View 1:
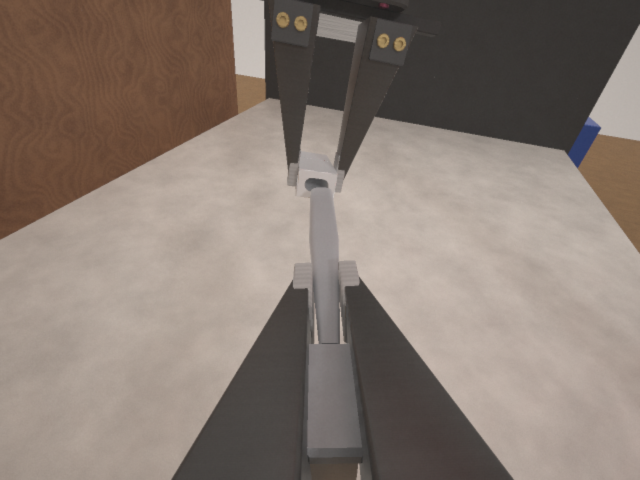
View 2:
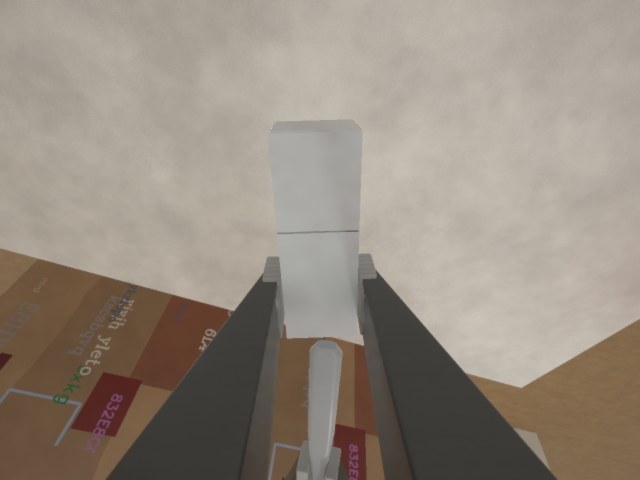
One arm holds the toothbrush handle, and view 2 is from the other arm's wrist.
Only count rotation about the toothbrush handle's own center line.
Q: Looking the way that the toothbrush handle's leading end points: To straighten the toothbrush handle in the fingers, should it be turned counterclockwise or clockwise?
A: counterclockwise
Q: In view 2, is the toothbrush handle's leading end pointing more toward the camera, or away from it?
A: toward
